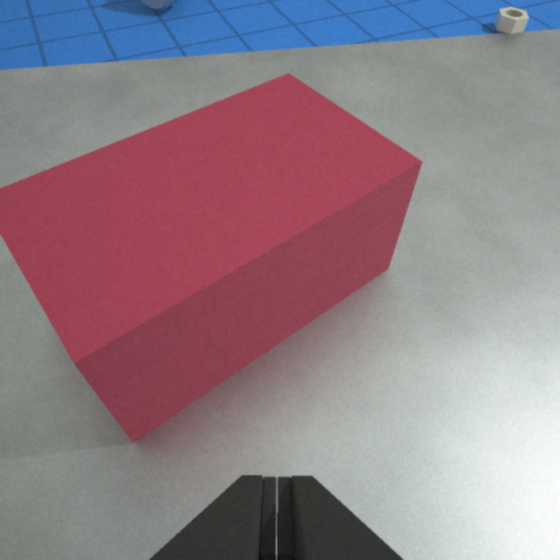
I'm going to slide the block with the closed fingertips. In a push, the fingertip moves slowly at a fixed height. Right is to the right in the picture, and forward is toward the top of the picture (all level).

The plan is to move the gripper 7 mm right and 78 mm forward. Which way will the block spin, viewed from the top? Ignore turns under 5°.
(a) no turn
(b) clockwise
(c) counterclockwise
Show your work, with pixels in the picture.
The push goes from [276, 524] to [301, 209].
In the picture, it goes mostly up.
The center of mass is at [218, 238]. Projected to the push's height, it's at [213, 195].
The push's line passes right of the center of mass.
Pushing up, right of the center of mass, turns it counterclockwise.
Answer: c

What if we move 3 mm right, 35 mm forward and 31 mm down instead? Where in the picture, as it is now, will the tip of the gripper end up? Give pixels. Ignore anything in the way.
[285, 403]
